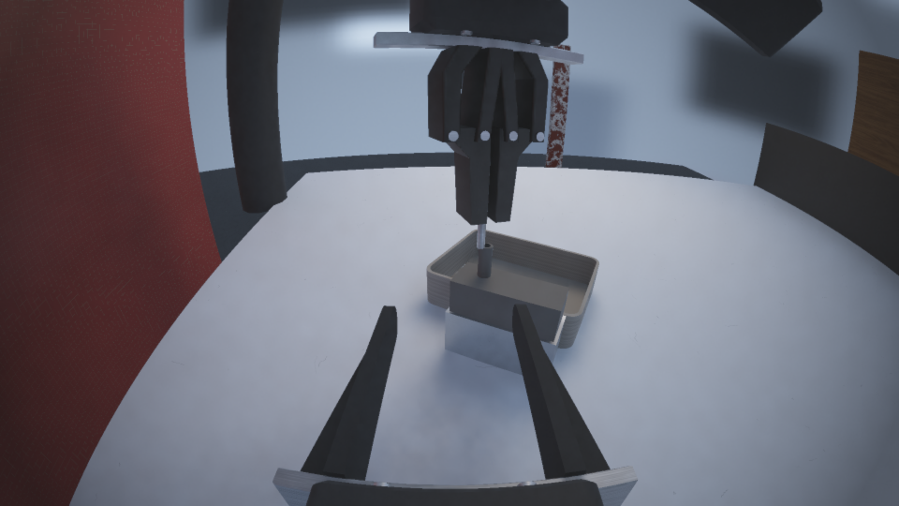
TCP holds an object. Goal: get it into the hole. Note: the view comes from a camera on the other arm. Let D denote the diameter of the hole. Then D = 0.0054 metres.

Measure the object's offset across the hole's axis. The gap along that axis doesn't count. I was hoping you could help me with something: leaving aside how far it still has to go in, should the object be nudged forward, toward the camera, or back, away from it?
back
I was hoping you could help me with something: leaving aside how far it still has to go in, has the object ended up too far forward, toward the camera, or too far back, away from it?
forward
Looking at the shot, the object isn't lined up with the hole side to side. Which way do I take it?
Right
